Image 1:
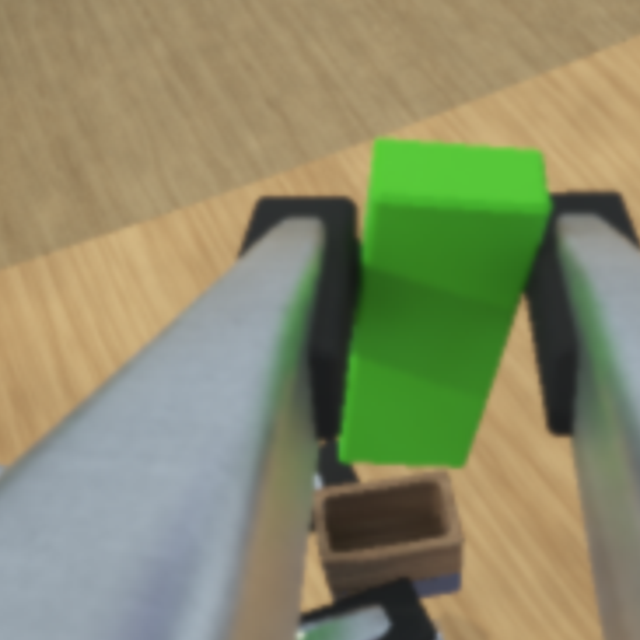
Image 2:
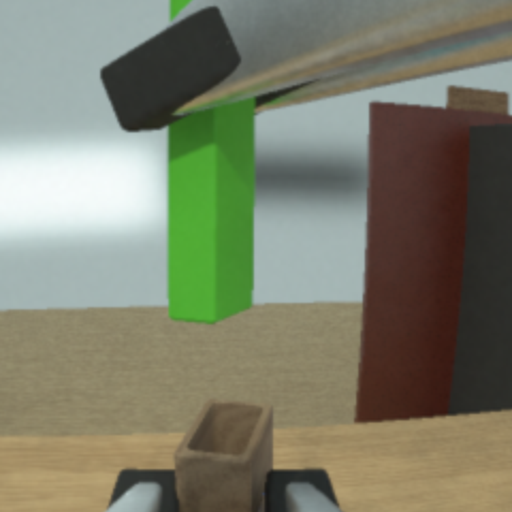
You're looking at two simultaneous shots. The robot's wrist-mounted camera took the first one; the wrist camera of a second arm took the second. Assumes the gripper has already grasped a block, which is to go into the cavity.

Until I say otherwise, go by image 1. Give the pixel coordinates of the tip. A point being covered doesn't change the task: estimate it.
[402, 440]

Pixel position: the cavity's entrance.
[385, 516]

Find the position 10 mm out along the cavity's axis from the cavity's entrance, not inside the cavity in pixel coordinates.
[382, 490]

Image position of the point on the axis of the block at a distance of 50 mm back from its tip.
[456, 196]

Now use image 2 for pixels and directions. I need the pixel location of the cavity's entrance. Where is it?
[226, 426]

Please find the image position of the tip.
[212, 314]

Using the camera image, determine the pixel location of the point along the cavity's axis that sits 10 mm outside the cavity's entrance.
[225, 373]

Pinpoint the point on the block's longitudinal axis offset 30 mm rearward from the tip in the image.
[213, 131]

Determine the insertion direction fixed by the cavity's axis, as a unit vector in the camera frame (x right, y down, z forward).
[0.02, 0.95, 0.31]

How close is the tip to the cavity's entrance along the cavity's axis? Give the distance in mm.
18.9 mm

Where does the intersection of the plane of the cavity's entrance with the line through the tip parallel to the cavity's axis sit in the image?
[215, 415]

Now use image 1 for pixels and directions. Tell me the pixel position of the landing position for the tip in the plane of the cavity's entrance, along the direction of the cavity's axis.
[406, 495]

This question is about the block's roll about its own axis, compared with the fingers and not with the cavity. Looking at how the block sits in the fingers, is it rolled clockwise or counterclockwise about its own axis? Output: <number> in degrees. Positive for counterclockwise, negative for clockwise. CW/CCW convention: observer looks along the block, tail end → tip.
0

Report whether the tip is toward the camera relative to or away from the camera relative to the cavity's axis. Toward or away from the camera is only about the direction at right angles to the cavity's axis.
away

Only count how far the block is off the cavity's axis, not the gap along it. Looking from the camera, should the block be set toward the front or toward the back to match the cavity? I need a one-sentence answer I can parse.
It should be set toward the front.

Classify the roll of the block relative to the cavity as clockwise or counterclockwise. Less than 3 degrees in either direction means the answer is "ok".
clockwise

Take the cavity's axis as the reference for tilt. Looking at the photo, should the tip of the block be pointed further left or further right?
It should be pointed further right.

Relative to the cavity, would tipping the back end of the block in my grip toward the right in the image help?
No

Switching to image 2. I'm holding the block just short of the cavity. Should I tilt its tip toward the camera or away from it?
Away from the camera.

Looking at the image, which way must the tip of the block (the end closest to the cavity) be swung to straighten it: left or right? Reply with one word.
right

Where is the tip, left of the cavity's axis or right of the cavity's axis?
left

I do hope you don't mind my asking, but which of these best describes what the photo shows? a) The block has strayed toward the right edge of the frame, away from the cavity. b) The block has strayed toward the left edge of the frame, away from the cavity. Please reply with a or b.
b
